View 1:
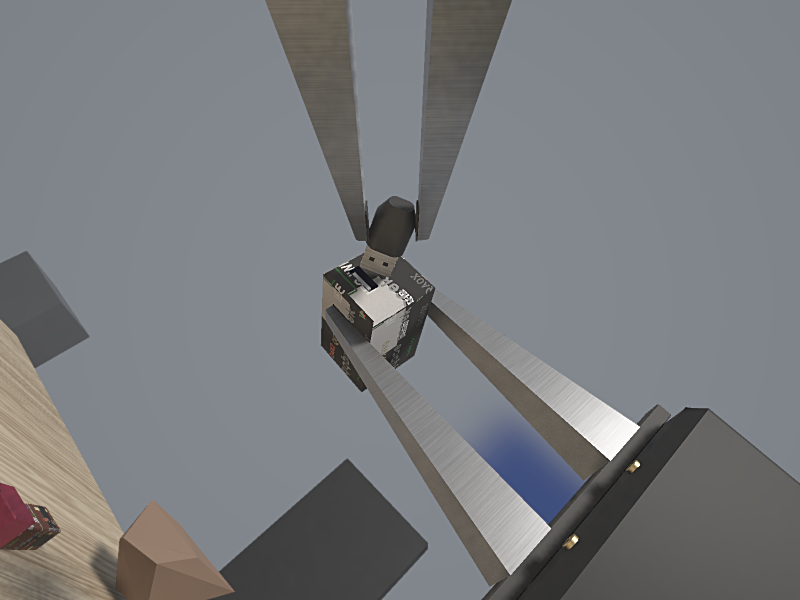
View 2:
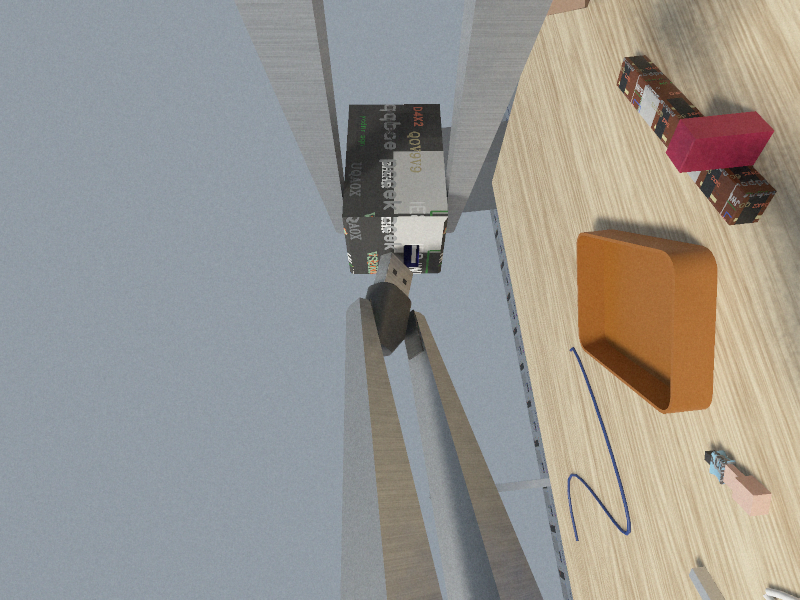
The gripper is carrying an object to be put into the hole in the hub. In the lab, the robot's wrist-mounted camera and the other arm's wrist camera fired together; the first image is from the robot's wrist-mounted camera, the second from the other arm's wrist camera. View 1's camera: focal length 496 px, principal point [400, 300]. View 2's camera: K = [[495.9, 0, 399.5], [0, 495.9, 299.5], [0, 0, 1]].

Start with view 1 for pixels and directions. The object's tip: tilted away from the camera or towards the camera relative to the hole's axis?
Towards

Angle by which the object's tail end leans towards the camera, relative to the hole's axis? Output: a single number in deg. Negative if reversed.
-6

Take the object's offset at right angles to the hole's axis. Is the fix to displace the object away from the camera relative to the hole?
No

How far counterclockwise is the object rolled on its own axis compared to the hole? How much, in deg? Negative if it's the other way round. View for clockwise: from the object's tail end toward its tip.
36

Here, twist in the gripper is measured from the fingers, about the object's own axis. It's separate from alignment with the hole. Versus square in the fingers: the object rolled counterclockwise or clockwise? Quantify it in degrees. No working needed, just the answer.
Clockwise, 13°

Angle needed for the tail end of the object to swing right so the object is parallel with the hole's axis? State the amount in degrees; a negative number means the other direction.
-10
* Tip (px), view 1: [375, 268]
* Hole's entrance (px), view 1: [363, 278]
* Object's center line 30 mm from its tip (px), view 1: [400, 205]
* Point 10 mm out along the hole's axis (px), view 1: [365, 260]
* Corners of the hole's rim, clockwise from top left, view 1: [348, 271], [358, 265], [379, 286], [368, 292]
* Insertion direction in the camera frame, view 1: [-0.14, 0.61, 0.78]
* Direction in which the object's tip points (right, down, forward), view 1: [-0.31, 0.65, 0.69]
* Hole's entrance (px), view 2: [411, 256]
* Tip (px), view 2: [397, 264]
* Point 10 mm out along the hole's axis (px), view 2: [411, 282]
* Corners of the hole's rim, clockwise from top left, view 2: [403, 245], [419, 244], [418, 267], [403, 267]
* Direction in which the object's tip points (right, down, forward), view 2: [0.18, -0.82, 0.54]
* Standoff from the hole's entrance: 3.8 mm
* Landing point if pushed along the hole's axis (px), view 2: [397, 254]
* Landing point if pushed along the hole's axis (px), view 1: [374, 275]
